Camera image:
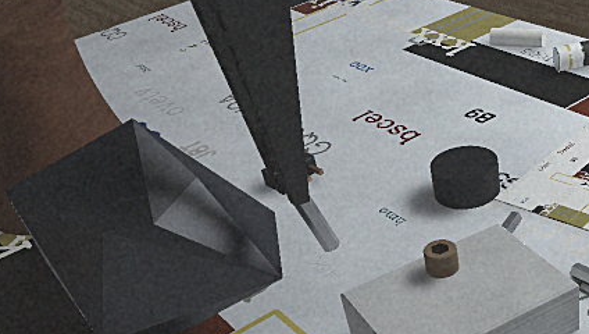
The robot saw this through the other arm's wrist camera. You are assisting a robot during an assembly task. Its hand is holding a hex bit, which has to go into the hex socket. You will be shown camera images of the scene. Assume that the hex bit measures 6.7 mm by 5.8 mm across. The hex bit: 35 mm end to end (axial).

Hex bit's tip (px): (332, 247)
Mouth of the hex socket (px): (439, 248)
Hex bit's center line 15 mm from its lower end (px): (311, 214)
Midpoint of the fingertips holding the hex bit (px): (292, 195)
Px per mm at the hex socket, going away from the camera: 1.6
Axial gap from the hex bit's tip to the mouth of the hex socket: 6 mm
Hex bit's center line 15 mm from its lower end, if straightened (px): (323, 212)

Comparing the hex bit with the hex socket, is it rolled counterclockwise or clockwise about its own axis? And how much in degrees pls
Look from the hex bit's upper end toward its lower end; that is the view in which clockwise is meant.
Unclear from this view: probably between 26 degrees clockwise and 5 degrees counterclockwise. A closer look or another angle would help.

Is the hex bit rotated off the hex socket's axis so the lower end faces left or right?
Right

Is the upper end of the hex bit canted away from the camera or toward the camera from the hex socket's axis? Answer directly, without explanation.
Away
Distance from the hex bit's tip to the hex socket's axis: 39 mm
